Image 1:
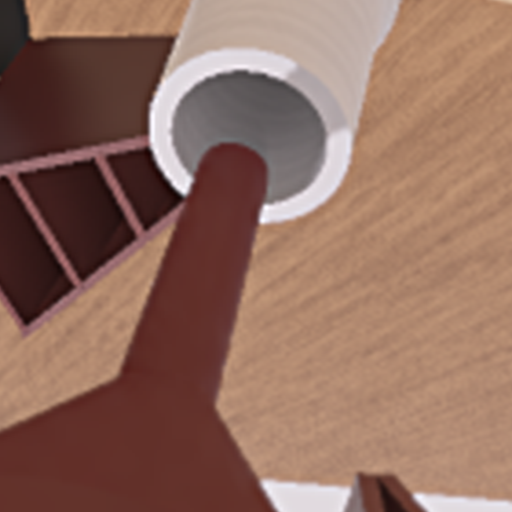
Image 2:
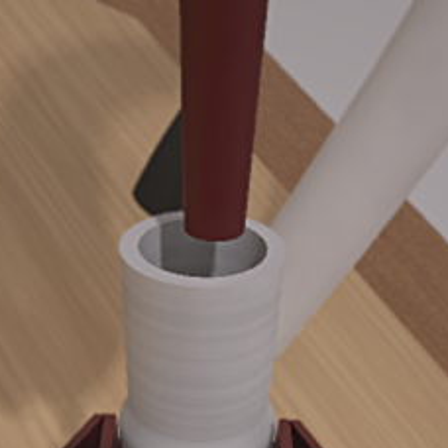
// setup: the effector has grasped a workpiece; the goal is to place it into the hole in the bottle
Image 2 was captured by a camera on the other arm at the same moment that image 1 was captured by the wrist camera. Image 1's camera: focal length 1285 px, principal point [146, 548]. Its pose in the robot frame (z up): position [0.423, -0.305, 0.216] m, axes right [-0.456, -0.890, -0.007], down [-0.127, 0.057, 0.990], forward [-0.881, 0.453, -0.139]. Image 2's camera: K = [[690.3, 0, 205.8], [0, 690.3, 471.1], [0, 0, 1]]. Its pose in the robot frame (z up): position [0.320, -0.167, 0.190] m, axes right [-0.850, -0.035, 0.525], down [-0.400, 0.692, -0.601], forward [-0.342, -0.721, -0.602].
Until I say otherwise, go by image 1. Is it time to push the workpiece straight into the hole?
Yes. It's lined up and straight, so slide it straight in.
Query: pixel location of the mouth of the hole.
[248, 140]
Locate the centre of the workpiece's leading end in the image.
[233, 173]
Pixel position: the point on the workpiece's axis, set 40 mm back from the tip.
[147, 452]
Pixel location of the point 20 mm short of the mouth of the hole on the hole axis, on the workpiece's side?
[210, 265]
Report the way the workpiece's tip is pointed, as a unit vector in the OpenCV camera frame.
[0.23, -0.80, 0.56]
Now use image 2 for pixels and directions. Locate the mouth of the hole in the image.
[202, 245]
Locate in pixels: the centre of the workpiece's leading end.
[214, 228]
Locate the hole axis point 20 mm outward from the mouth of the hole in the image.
[208, 77]
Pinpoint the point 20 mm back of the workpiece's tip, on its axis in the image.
[221, 48]
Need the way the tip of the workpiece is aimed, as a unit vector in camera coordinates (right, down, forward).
[-0.03, 0.72, 0.69]
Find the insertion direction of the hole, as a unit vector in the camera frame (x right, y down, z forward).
[-0.03, 0.72, 0.69]
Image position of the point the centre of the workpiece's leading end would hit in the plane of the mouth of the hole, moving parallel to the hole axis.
[213, 251]
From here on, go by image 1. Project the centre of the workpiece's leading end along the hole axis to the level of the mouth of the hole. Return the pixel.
[239, 154]
